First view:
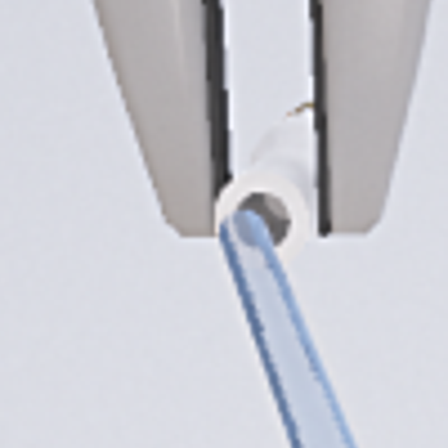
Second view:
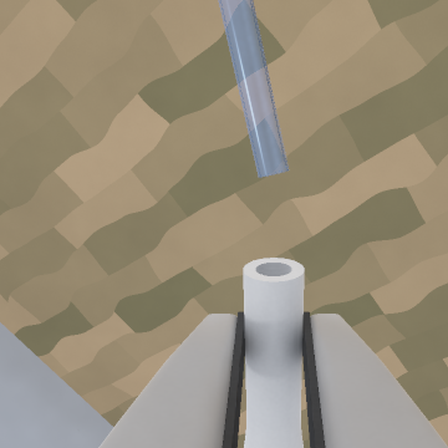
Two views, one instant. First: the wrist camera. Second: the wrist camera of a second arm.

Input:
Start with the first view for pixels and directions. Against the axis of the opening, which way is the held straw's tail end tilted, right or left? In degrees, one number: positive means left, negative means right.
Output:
-12.8
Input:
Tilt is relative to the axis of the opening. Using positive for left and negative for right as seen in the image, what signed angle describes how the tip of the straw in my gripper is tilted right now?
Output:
12.8°
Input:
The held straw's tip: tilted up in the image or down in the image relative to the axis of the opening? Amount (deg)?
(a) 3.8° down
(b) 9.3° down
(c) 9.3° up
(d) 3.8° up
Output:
c
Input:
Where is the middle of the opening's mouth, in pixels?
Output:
(262, 221)
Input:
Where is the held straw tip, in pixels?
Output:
(242, 234)
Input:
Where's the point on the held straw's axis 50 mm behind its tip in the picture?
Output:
(307, 402)
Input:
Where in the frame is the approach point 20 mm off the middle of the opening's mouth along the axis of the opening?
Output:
(239, 243)
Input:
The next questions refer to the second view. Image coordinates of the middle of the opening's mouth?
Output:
(273, 269)
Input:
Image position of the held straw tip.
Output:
(273, 173)
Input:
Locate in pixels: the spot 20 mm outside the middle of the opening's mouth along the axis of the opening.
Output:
(273, 153)
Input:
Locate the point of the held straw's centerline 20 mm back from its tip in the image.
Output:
(244, 42)
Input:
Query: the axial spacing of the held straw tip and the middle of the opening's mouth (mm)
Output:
17 mm
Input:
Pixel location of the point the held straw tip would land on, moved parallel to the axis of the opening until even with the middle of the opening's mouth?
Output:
(273, 270)
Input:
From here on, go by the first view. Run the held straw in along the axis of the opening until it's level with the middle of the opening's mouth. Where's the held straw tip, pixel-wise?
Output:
(261, 215)
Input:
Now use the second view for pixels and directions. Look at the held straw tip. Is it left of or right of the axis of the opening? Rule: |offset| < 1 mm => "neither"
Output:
neither
